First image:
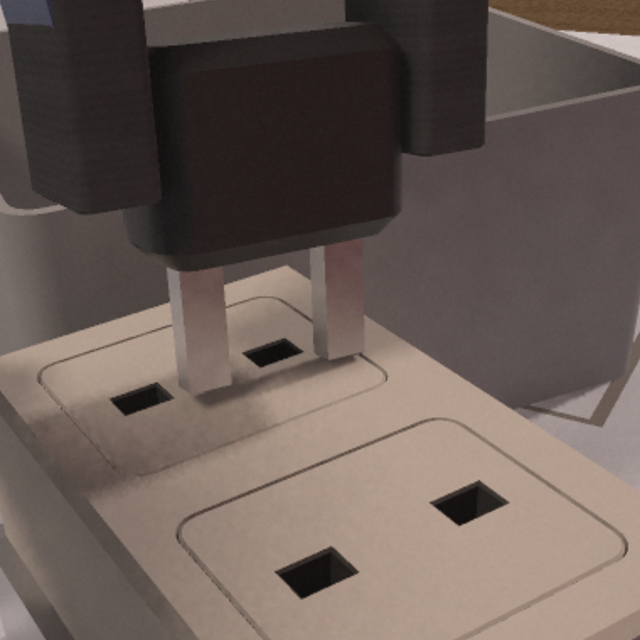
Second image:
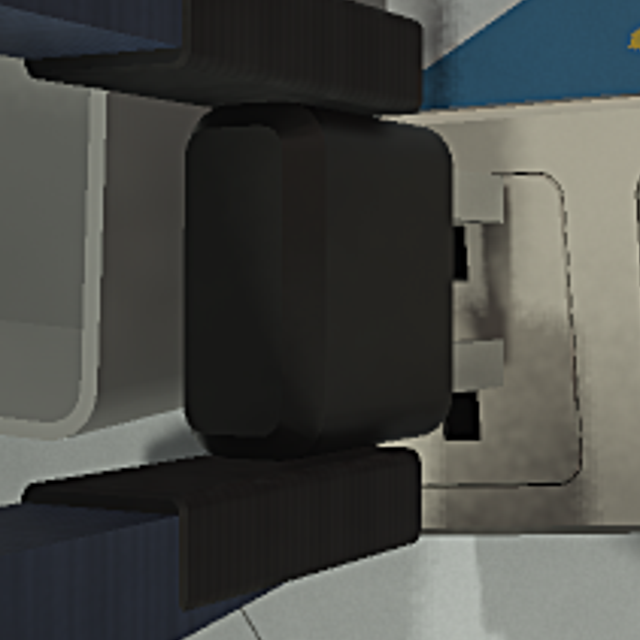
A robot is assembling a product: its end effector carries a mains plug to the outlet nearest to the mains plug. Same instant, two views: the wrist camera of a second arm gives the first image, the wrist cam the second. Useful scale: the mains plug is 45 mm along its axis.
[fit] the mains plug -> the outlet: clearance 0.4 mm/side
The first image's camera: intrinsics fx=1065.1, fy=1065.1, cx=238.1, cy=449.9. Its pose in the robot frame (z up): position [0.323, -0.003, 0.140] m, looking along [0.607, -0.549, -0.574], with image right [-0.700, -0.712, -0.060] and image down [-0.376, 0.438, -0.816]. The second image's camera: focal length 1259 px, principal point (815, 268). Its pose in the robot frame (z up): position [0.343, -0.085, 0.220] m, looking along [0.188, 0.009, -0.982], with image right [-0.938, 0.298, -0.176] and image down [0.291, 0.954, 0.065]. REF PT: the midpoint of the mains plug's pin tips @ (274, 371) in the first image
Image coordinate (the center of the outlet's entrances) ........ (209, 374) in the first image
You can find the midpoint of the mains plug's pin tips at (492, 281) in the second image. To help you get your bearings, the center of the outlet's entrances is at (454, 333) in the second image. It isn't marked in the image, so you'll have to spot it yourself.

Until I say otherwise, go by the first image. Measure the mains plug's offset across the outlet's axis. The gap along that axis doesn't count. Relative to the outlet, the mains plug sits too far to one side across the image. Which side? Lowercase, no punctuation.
right

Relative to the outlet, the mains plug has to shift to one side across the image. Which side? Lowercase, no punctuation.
left

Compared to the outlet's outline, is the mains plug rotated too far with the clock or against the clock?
with

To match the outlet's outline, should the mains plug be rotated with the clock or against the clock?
against

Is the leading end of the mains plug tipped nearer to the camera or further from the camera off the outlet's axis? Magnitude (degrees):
10° nearer

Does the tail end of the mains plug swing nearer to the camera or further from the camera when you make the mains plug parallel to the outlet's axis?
nearer

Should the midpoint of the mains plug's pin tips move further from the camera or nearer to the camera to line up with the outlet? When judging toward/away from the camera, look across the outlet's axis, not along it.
further

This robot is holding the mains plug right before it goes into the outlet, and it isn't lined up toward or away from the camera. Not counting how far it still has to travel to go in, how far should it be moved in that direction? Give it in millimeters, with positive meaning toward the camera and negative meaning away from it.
-2.6 mm

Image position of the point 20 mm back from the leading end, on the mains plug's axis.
(266, 233)

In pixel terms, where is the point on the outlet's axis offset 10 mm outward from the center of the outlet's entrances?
(203, 314)

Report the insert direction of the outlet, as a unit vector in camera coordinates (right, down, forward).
[0.06, 0.82, 0.57]

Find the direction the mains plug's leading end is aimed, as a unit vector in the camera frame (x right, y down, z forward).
[0.07, 0.91, 0.42]

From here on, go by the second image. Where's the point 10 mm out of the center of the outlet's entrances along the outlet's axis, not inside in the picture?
(418, 342)

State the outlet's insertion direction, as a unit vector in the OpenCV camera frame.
[0.18, -0.06, 0.98]

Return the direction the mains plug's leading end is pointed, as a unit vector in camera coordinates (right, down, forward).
[0.34, 0.01, 0.94]

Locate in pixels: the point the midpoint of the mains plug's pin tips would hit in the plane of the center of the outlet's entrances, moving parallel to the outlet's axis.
(497, 280)

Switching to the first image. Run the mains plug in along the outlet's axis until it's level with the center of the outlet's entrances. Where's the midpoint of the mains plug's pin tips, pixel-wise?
(274, 379)

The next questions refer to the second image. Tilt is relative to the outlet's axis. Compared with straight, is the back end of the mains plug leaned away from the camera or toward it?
Away from the camera

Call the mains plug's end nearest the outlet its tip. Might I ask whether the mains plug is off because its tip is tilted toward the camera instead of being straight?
Yes
